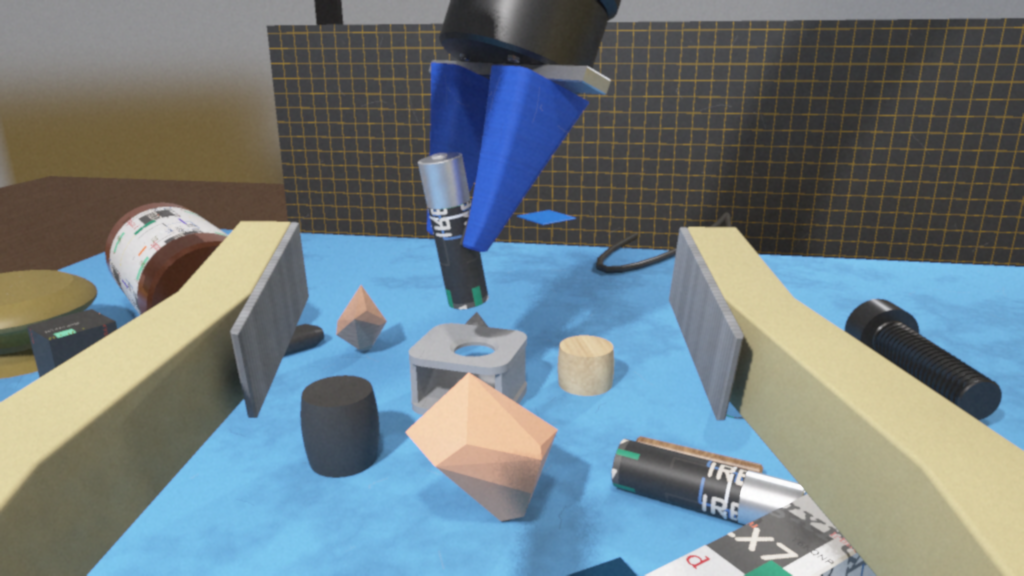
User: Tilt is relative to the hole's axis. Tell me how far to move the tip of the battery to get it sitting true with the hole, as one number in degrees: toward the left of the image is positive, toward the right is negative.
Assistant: 9°

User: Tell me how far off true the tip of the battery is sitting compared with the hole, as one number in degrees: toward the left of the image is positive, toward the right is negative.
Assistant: -9°

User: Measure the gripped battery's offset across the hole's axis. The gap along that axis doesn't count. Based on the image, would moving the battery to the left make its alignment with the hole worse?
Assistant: Yes

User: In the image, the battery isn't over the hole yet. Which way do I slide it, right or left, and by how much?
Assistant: Right, 2.0 mm

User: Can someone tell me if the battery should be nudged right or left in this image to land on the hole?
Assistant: It should be nudged right.

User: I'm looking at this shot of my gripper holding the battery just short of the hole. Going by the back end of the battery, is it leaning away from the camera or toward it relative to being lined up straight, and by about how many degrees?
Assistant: Toward the camera, 2°

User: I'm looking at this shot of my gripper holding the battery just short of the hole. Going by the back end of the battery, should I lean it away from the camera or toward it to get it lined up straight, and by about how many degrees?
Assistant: Away from the camera, 2°

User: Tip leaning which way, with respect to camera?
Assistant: Away from the camera.
